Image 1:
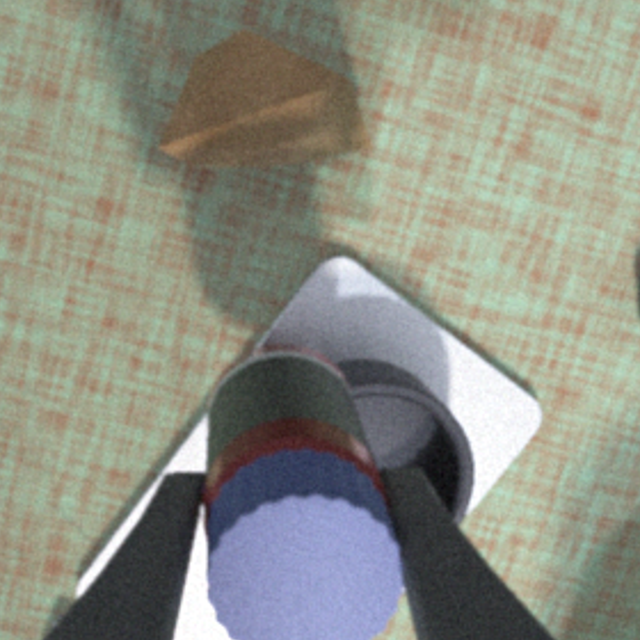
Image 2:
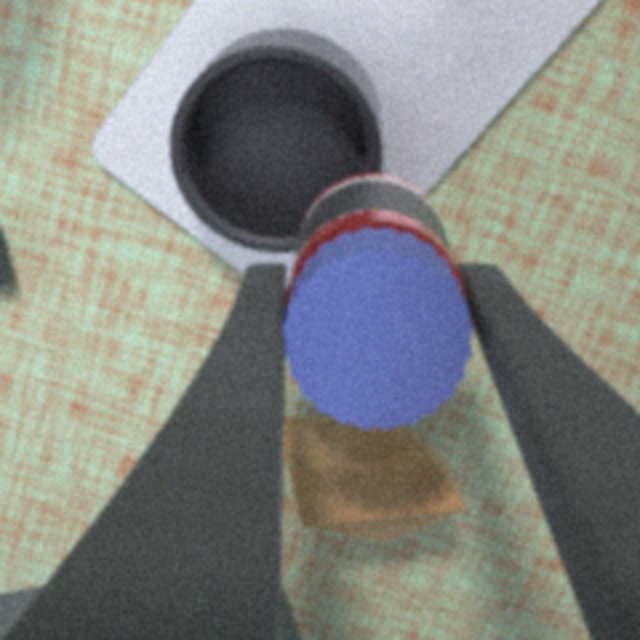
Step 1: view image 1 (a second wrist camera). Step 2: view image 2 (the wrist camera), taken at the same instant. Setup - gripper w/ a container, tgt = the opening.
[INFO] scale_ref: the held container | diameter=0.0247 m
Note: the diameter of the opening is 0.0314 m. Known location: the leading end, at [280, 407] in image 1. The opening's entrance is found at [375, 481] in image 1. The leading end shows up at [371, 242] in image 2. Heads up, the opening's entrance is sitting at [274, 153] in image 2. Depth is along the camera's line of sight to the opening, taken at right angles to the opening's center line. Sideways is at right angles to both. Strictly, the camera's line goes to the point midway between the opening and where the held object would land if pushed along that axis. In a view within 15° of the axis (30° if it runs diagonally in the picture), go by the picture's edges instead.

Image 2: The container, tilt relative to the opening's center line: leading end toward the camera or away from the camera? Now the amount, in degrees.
away, 7°

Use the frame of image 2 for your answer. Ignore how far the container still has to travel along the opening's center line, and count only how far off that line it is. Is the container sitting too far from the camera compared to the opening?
Yes

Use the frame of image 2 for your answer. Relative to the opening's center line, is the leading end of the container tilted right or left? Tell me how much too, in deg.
0°
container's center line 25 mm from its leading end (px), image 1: [289, 475]
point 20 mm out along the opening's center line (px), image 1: [399, 527]
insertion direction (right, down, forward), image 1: [-0.08, -0.22, 0.97]
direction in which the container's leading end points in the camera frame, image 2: [0.06, -0.23, 0.97]
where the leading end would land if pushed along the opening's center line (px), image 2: [372, 239]
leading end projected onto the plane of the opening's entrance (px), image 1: [279, 404]
